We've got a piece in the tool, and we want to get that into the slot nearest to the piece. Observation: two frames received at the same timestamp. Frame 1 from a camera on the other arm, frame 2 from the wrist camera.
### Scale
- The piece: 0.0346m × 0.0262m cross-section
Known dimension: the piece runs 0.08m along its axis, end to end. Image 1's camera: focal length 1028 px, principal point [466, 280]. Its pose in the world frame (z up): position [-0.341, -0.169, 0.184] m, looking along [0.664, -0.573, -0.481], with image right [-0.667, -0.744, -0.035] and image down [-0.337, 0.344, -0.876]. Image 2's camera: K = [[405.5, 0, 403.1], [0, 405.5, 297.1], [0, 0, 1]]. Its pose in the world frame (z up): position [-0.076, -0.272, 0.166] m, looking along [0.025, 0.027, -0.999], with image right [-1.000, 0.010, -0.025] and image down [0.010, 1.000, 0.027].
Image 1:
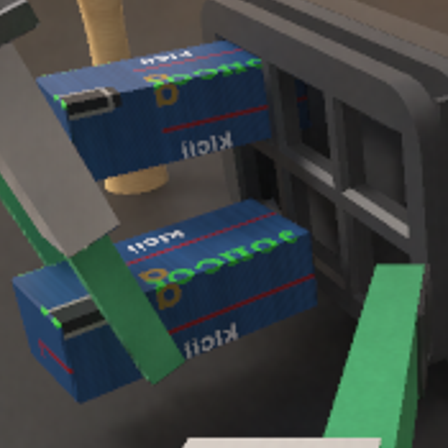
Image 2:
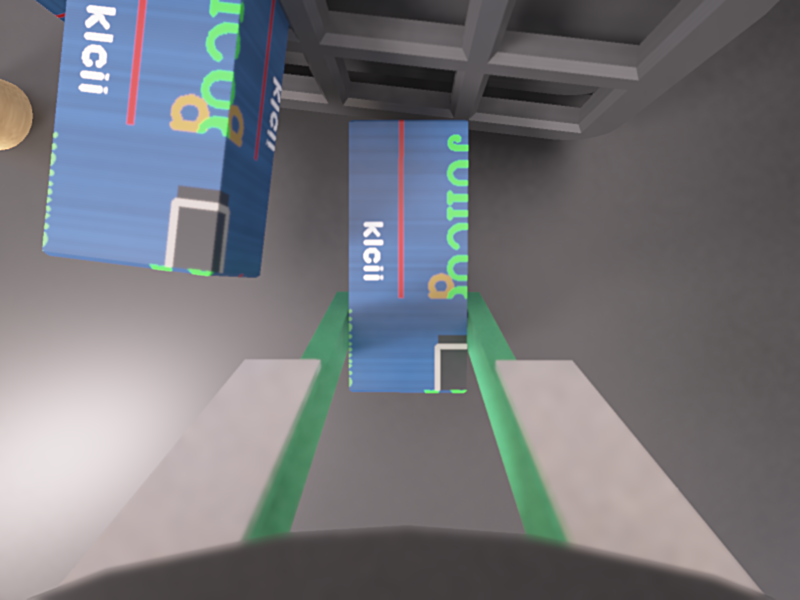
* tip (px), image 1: [285, 250]
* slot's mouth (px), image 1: [312, 226]
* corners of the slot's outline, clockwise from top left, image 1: [284, 173], [333, 207], [341, 282], [293, 244]
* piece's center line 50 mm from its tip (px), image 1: [143, 303]
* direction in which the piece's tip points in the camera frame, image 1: [0.75, -0.33, 0.57]
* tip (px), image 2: [408, 135]
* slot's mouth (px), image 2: [396, 90]
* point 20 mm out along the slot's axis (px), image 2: [388, 154]
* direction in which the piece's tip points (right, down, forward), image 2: [0.00, -1.00, -0.02]
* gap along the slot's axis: 12.6 mm
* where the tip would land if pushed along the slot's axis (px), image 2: [413, 96]
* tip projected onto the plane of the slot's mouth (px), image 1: [320, 239]
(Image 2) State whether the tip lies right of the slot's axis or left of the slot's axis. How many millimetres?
right, 5.5 mm
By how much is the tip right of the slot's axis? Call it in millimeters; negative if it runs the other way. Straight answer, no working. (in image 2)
+5.5
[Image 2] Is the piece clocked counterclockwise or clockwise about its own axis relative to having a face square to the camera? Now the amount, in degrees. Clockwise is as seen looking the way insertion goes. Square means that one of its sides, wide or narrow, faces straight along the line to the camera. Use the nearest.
0°
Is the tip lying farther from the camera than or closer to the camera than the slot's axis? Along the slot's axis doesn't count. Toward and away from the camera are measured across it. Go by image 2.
farther
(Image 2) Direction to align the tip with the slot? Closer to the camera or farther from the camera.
closer
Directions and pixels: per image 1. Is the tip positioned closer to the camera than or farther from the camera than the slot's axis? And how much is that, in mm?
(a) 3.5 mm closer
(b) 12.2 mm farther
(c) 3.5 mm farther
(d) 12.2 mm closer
a
